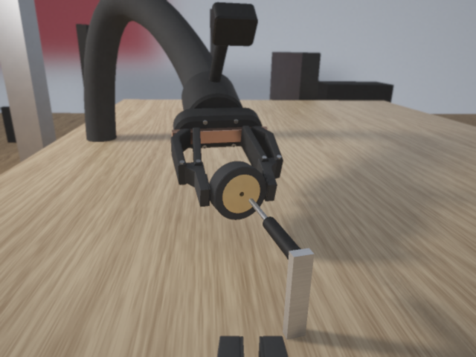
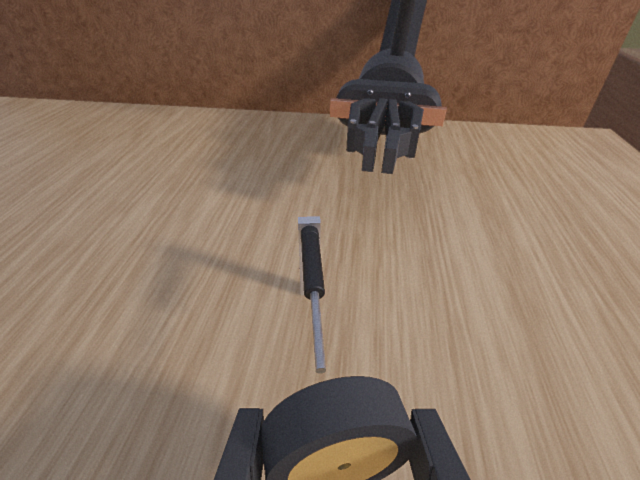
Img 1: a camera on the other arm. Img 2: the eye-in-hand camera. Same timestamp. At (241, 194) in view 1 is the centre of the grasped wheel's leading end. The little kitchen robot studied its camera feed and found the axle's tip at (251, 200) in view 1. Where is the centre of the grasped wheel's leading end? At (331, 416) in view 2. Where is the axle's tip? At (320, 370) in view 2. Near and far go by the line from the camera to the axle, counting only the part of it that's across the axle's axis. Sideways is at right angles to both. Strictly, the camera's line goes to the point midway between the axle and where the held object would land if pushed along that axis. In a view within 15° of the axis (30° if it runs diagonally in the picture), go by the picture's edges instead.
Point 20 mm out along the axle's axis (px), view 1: (243, 191)
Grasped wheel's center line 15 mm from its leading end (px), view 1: (234, 187)
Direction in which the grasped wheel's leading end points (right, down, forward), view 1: [0.42, 0.34, -0.84]
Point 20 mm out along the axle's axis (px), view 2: (325, 421)
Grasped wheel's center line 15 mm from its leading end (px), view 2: (342, 460)
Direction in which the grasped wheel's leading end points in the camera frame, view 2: [-0.22, -0.59, 0.77]
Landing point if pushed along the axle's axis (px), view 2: (327, 372)
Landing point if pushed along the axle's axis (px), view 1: (248, 202)

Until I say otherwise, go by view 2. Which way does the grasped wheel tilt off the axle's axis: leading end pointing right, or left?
Left

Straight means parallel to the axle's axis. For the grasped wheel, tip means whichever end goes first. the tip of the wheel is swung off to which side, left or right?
left

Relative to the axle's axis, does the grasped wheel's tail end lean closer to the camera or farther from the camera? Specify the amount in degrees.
Closer, 1°

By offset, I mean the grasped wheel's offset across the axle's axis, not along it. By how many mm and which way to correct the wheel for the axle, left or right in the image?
3 mm left

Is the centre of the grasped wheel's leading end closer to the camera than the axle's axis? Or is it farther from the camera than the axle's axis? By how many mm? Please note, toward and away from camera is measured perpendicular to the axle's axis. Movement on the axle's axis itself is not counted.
Farther, 1 mm

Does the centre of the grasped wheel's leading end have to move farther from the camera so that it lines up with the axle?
No
